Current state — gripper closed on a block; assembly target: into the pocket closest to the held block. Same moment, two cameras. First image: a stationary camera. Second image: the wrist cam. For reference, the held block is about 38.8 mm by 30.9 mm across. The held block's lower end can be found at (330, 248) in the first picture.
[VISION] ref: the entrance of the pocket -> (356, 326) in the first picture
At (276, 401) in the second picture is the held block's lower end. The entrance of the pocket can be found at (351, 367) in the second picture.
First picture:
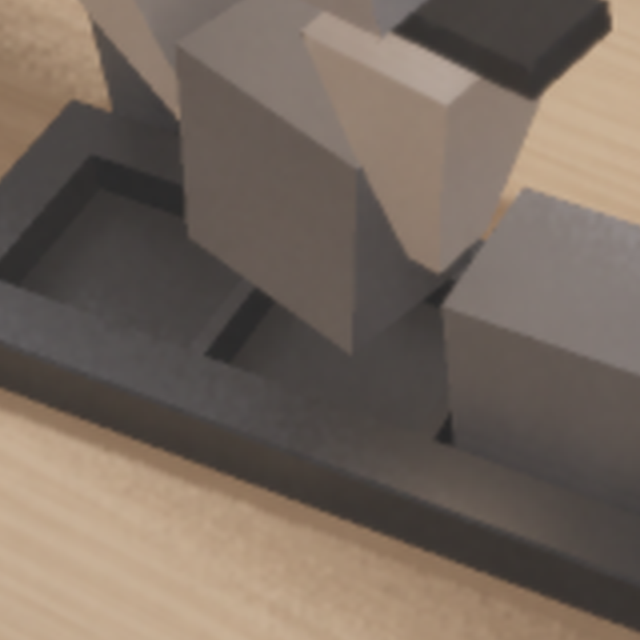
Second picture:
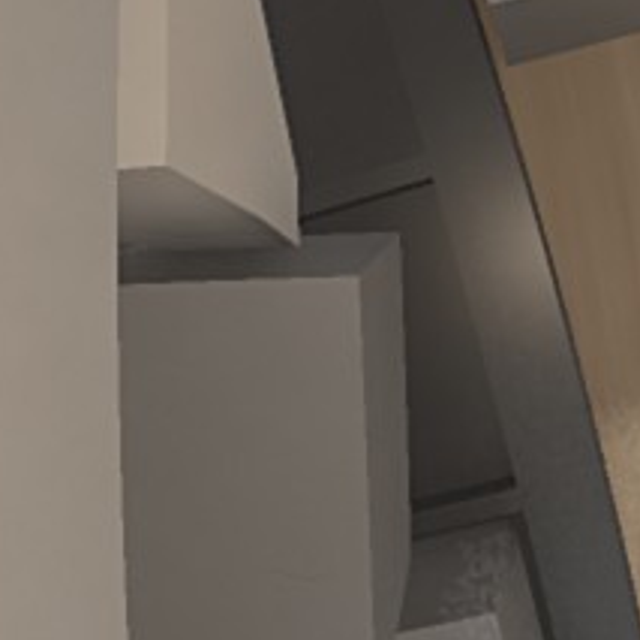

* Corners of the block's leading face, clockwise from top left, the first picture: (187, 236), (310, 149), (471, 261), (351, 355)
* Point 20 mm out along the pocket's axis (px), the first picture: (345, 250)
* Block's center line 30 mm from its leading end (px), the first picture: (332, 120)
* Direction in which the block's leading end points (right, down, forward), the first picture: [-0.12, 0.56, 0.82]
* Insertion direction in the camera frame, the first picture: [0.00, 0.56, 0.83]
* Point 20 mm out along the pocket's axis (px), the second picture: (320, 385)
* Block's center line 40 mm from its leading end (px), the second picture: (188, 511)
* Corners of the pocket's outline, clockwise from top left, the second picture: (190, 251), (432, 177), (517, 487), (274, 545)
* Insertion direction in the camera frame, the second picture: [0.22, -0.10, 0.97]
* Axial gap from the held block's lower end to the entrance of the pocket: 24.6 mm
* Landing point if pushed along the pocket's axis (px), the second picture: (320, 376)
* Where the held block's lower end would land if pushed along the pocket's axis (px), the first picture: (344, 343)

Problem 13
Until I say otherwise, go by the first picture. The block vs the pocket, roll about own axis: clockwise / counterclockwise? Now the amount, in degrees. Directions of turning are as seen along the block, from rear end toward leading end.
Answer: Clockwise, 14 deg

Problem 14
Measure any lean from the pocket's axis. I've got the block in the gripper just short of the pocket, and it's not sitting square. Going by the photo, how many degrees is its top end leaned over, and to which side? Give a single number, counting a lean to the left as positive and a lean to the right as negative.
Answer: -6°

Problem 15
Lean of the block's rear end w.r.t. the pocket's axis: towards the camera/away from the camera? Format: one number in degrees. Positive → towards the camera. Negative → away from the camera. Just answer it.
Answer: 1

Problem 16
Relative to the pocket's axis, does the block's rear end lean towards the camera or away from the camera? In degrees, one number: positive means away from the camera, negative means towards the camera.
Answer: -1

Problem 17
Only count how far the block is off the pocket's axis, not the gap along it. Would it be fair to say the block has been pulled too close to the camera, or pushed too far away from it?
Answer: pulled

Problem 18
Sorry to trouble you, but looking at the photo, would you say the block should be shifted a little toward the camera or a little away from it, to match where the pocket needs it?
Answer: away
